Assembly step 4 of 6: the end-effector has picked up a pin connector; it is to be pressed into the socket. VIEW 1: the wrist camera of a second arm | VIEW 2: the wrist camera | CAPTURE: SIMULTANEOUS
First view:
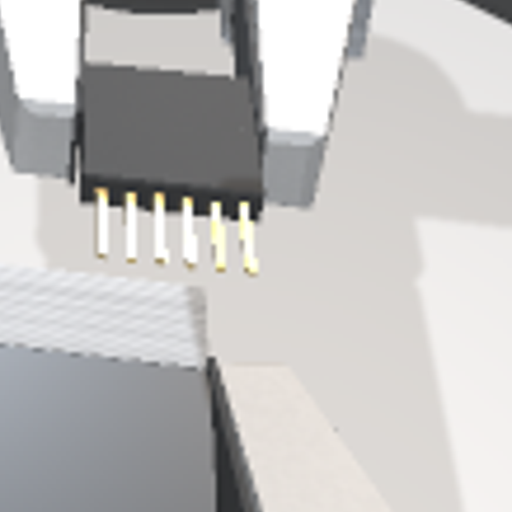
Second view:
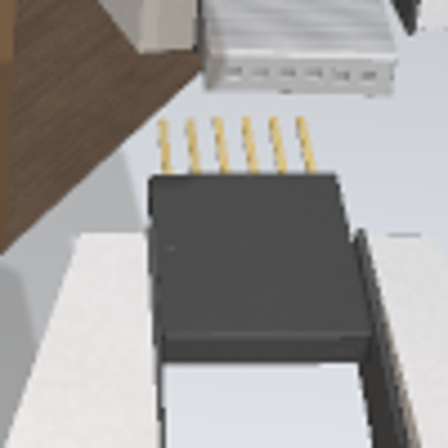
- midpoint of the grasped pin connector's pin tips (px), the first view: [176, 264]
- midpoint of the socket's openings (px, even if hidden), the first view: [93, 294]
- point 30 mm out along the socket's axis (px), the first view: [100, 67]
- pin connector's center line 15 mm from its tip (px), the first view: [168, 145]
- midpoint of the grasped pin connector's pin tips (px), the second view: [231, 120]
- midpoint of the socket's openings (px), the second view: [300, 75]
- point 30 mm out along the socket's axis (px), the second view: [351, 351]
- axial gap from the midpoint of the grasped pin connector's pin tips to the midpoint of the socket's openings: 0.53 cm
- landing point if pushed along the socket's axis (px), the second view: [226, 79]
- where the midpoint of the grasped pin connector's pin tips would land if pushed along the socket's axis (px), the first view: [177, 311]

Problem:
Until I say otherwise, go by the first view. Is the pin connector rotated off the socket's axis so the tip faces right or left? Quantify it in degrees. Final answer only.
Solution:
1° right

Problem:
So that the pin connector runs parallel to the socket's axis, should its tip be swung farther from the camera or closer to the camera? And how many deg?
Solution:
0°

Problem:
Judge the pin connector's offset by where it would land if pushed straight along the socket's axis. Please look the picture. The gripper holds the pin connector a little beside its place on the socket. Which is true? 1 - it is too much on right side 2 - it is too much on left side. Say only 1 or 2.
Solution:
1

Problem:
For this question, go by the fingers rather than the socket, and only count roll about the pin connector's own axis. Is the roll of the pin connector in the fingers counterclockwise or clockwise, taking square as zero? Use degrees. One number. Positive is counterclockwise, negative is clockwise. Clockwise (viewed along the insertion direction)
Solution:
0

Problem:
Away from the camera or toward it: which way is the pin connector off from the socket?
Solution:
away

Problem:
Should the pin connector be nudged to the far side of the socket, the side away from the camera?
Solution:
No
